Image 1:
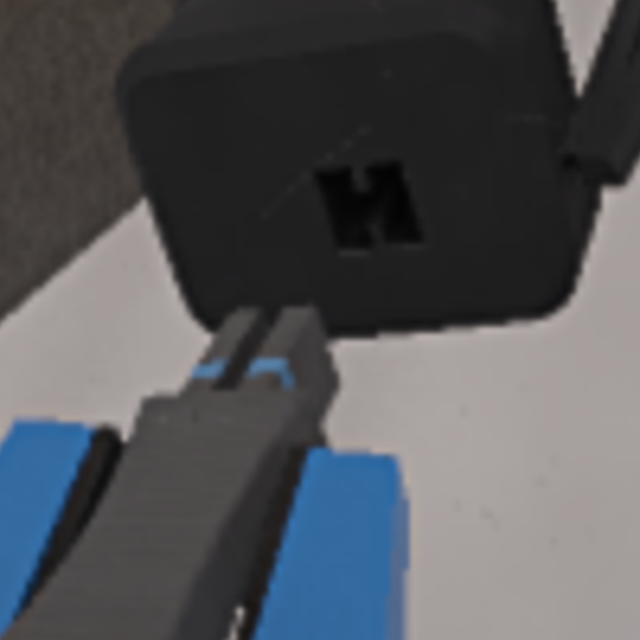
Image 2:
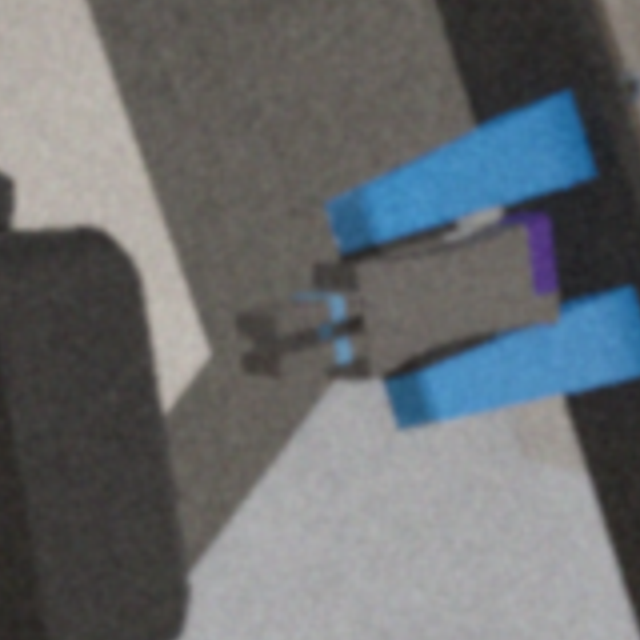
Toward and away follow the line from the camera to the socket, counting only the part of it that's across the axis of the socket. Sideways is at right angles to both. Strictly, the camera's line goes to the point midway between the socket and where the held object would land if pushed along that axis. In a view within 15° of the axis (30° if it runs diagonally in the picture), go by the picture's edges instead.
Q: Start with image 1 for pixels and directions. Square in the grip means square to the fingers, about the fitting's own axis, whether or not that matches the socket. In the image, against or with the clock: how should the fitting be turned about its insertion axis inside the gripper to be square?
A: with the clock
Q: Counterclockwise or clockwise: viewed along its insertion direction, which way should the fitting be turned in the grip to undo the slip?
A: It should be turned clockwise in the grip.
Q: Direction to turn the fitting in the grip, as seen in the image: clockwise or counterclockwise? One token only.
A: clockwise
